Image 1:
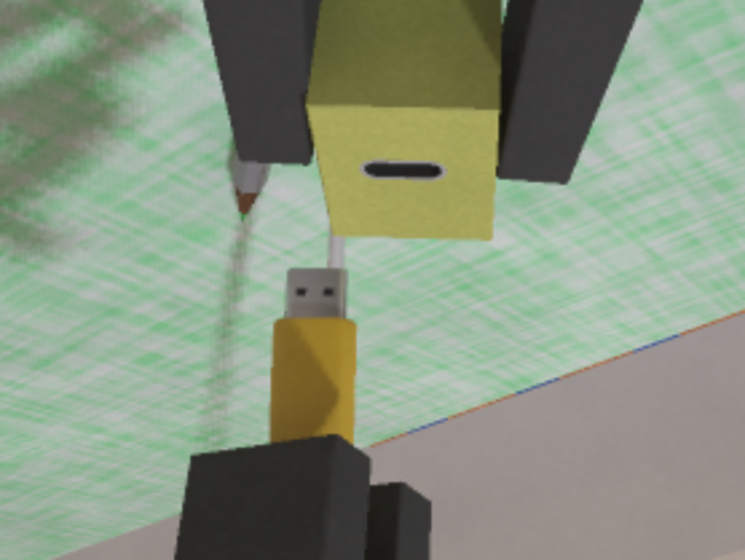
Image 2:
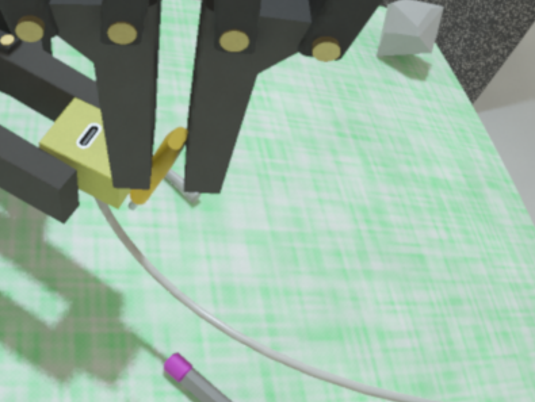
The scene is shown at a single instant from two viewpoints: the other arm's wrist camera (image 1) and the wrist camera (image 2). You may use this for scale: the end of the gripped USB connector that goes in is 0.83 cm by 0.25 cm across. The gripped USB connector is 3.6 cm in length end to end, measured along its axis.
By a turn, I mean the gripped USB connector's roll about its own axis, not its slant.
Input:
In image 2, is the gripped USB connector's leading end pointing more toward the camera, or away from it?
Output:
away
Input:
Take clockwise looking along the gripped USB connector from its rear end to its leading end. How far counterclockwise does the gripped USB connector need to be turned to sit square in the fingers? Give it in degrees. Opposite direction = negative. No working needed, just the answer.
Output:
24.2
